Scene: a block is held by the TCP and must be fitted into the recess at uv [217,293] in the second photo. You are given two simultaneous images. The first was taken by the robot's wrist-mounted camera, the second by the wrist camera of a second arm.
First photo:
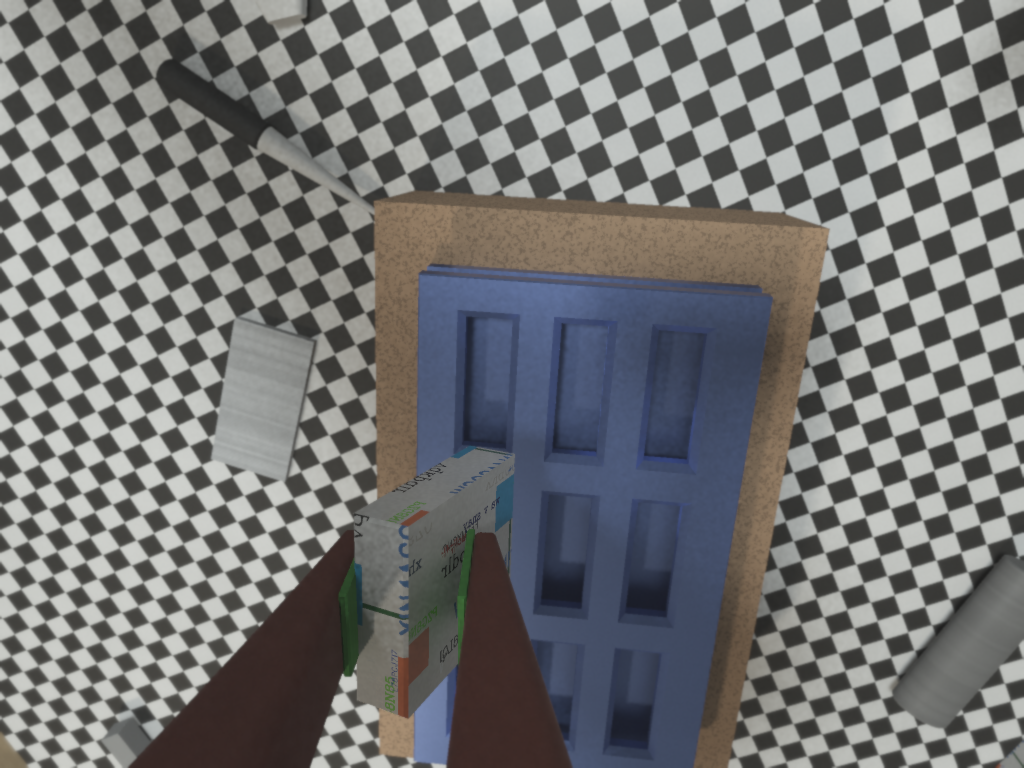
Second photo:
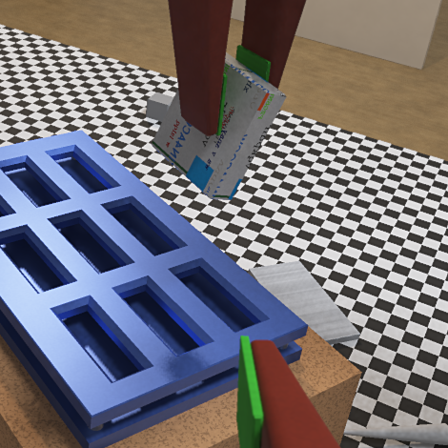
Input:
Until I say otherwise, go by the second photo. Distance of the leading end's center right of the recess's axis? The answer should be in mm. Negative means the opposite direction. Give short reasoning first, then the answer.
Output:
Leading end at (189, 172), recess at (217, 293)
Gap along the axis ≈ 43.7 mm
Pushed straight in, it lands at (175, 274)
Its miss has a component of 44.6 px left
Scale that way ≈ 2.73 px/mm
Offset = 44.6 / 2.73 = 16.3 mm
Final answer: -16.3
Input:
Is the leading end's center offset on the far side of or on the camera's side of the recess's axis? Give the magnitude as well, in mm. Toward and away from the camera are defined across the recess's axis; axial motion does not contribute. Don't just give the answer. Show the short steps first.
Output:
The second photo: leading end at (189, 172), recess at (217, 293)
The first photo: leading end at (491, 526), recess at (485, 386)
Let g be the gap along the axis, d the offset away from the second photo's camera, and s the offset to the right in the second photo
s ≈ -16.3 mm
In the second photo it looks 38.7 mm out along the axis: 0.79 g + 0.61 d + 0.02 s = 38.7
In the first photo it looks 27.2 mm out along the axis: 0.34 g + 0.86 d - 0.38 s = 27.2
Solving: g = 44.0 mm, d = 7.0 mm
Final answer: far side, 7.0 mm
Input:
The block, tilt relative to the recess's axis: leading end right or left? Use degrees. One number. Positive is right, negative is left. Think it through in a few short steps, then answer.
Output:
Leading end at (189, 172)
30 mm back along its center line: (228, 97)
If it were straight, that would be at (200, 94)
The difference has a component of 27.3 px right
At about 3.03 px/mm, that's 27.3 / 3.03 = 9.0 mm
Its back end leans asin(9.0 / 30) = 17° that way, so its leading end points left
Final answer: -17
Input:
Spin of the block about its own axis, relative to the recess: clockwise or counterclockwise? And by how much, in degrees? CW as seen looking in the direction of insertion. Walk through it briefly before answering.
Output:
Across its leading end, its midline runs from (161, 147) to (219, 199)
Matched to the recess, that would run from (163, 148) to (218, 199)
So it's rolled about 2° counterclockwise
Final answer: counterclockwise, 2°
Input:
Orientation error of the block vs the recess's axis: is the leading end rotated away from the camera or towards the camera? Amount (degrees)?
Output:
towards, 11°
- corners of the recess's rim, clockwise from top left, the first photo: (465, 318), (511, 321), (505, 451), (461, 448)
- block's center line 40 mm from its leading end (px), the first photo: (382, 616)
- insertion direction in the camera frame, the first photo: [0.09, -0.31, 0.95]
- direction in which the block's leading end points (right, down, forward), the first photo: [0.42, -0.20, 0.89]
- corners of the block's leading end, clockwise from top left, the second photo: (152, 146), (170, 149), (228, 200), (210, 199)
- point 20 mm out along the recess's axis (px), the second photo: (225, 248)
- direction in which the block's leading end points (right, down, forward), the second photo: [-0.42, 0.85, 0.33]
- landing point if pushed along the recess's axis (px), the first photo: (510, 445)
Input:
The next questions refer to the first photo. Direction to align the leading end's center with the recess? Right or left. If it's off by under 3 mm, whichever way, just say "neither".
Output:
left
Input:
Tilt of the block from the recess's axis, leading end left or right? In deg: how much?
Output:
right, 20°
